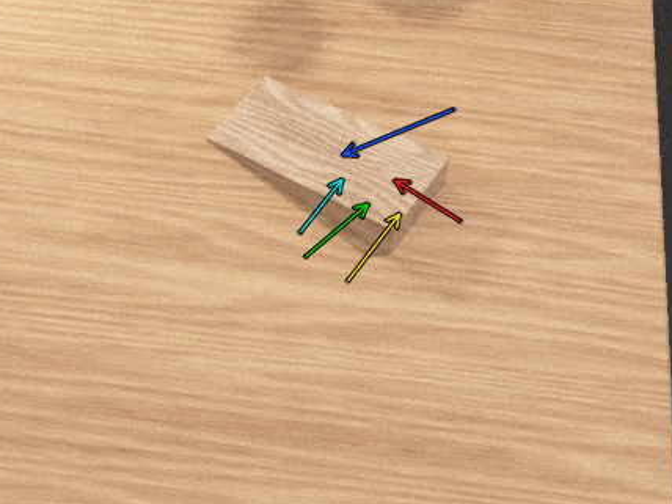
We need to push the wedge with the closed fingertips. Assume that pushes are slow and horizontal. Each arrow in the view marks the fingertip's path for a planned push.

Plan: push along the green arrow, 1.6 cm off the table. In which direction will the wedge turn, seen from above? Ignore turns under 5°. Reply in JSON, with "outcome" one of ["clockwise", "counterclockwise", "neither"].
{"outcome": "counterclockwise"}
